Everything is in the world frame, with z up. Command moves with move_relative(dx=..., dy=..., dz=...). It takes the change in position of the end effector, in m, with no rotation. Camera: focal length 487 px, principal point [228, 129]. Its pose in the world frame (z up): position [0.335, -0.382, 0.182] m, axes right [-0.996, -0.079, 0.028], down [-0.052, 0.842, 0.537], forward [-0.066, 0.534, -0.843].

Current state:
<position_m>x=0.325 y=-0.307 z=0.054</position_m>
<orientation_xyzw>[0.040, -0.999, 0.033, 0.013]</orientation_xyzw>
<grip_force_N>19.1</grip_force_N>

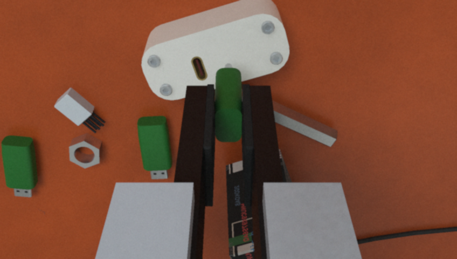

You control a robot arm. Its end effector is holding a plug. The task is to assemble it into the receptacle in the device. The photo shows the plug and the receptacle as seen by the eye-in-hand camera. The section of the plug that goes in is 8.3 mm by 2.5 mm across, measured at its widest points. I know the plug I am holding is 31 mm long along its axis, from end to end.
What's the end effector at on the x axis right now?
0.325 m
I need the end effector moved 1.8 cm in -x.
move_relative(dx=-0.018, dy=0.000, dz=0.000)
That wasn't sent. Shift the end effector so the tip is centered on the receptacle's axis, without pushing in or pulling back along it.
move_relative(dx=0.010, dy=0.004, dz=0.000)
